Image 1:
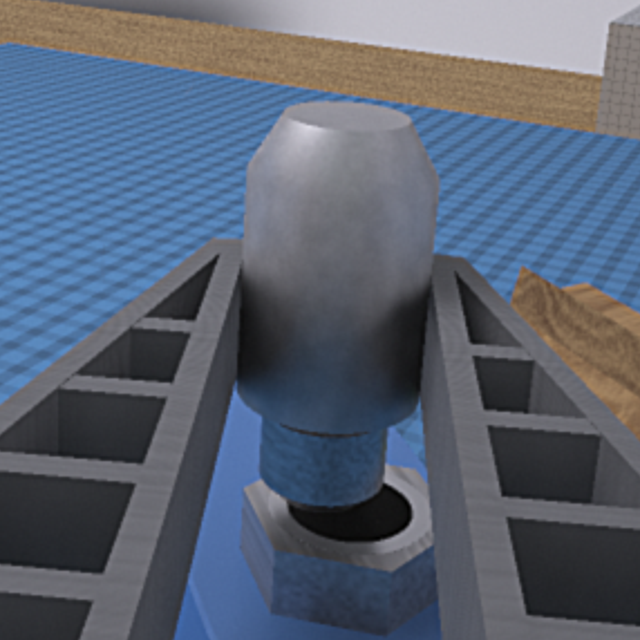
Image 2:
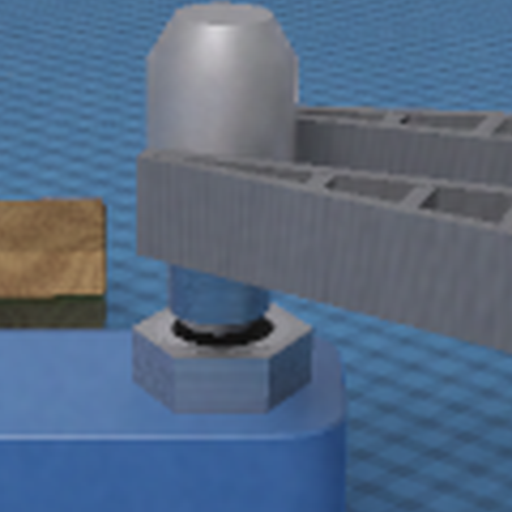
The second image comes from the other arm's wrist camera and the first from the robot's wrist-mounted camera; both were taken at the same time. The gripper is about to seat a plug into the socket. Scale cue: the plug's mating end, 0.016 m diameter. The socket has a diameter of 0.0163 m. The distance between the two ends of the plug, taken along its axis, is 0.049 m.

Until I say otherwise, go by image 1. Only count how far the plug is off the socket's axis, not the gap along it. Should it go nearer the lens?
No
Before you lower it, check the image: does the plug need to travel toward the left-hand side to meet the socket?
No
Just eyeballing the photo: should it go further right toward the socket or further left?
It should go further right.
